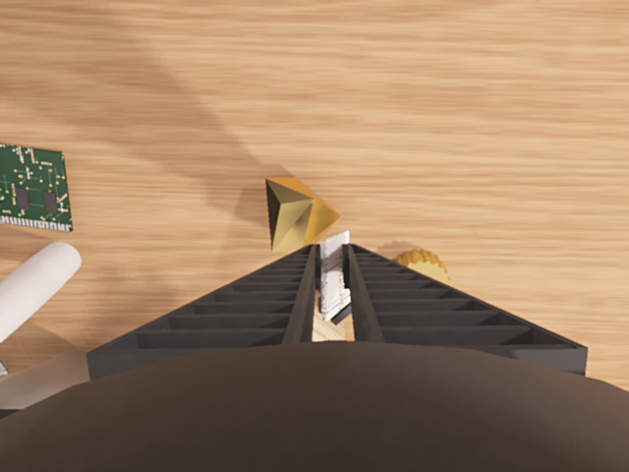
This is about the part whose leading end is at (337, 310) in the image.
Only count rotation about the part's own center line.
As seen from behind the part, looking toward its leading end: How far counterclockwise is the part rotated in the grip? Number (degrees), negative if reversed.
-25
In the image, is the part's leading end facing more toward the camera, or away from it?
away
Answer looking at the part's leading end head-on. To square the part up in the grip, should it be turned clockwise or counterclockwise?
clockwise
